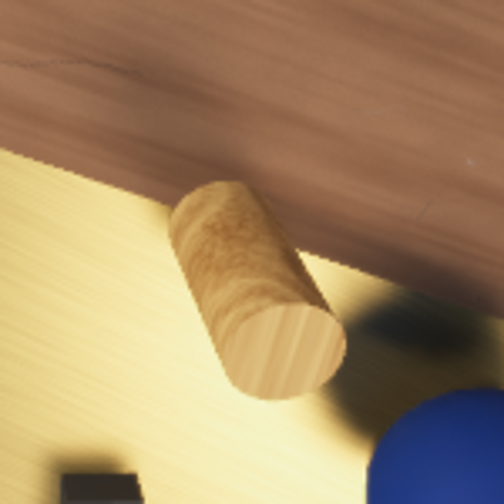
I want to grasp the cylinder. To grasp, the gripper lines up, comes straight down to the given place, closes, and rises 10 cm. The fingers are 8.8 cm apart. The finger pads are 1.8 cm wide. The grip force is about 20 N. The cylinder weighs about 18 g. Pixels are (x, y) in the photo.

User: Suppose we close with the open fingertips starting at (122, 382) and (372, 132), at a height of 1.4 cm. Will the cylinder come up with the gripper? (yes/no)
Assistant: yes
